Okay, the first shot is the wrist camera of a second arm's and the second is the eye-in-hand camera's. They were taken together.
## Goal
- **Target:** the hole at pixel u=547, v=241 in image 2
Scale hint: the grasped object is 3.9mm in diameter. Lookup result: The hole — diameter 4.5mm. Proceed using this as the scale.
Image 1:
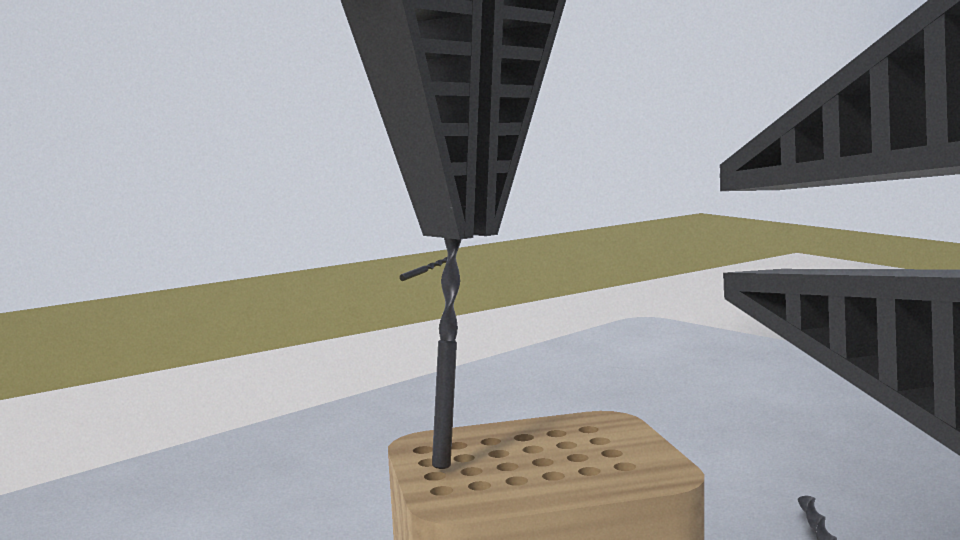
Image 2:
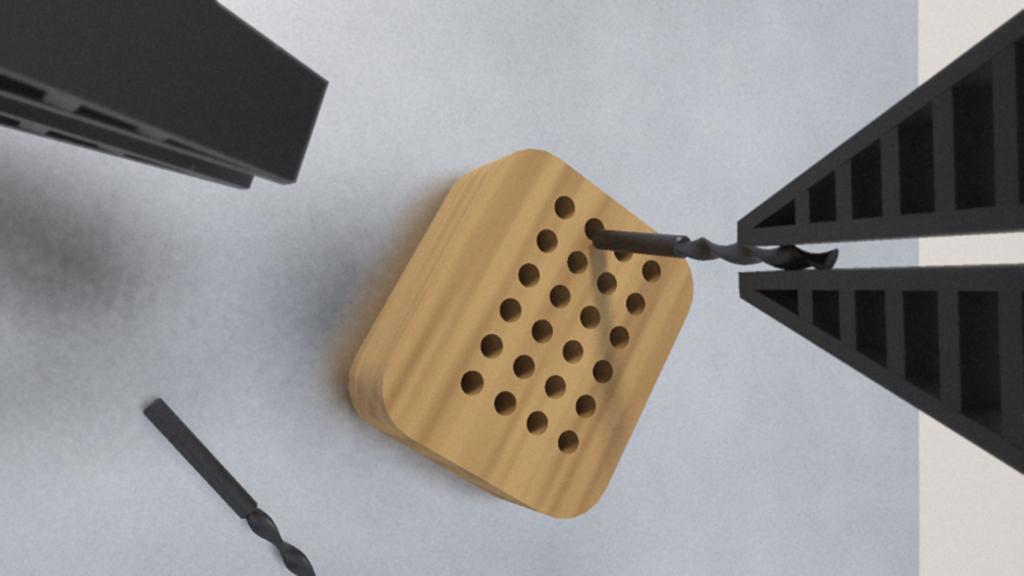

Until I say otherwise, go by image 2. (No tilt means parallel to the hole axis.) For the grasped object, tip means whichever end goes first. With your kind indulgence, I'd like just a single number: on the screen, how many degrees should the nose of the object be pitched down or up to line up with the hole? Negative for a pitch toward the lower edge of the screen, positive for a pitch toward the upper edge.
-9°
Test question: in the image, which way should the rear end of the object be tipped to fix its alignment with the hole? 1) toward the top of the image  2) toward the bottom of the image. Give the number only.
1
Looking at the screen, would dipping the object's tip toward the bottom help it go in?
Yes
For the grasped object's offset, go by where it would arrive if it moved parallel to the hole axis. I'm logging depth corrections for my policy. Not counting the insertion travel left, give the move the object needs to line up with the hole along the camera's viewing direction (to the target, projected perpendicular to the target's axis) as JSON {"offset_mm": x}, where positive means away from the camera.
{"offset_mm": -10.5}
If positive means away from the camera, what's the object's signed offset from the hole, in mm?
+10.5 mm
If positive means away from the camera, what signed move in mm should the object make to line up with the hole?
-10.5 mm
